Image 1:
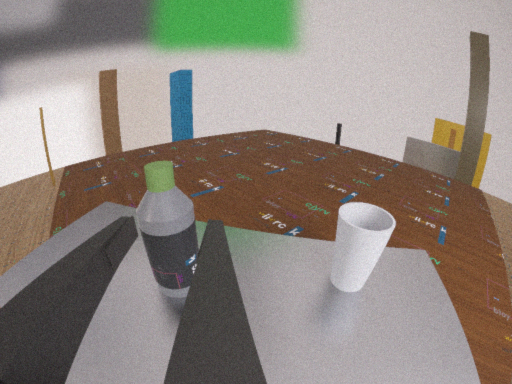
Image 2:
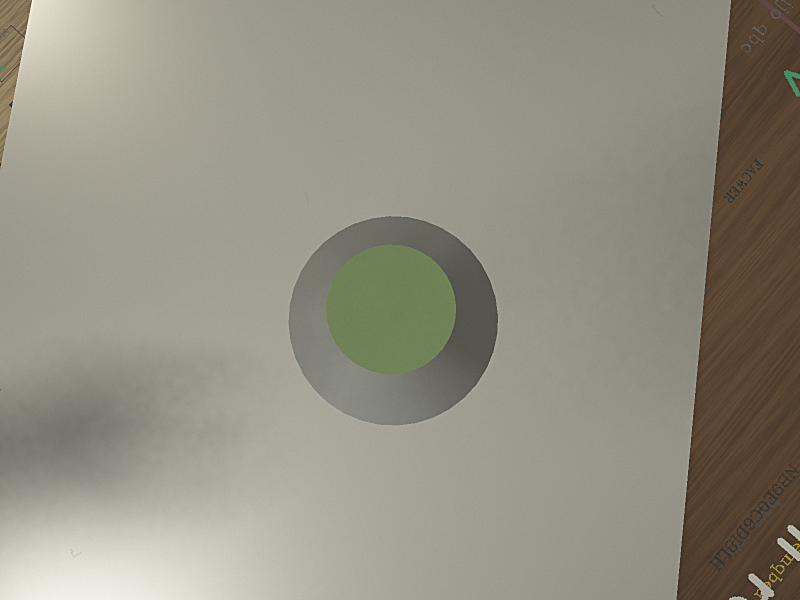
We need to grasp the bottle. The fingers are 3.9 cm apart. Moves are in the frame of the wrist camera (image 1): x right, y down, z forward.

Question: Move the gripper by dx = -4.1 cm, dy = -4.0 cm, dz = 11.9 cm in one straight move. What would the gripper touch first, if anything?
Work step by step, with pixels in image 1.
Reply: Path of the gripper's tip: (170, 227) to (176, 170)
Height above the table: 14.8 cm to 13.5 cm
After 9.6 cm, a finger hits the bottle at (154, 173).
Answer: The bottle

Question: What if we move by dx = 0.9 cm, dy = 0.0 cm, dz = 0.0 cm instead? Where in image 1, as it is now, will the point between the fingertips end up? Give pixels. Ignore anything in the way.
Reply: (188, 228)

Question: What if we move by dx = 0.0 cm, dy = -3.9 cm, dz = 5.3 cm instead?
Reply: (197, 162)

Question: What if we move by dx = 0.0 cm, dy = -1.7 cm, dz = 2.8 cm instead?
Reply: (187, 192)

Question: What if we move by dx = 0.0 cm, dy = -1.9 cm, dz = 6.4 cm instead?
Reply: (201, 189)

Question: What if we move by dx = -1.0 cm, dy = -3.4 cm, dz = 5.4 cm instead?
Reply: (184, 168)

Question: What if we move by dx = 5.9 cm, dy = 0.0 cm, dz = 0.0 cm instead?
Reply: (292, 229)

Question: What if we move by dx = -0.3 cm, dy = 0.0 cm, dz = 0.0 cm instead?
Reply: (164, 227)

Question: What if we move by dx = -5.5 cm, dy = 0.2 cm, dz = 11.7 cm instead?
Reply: (163, 211)
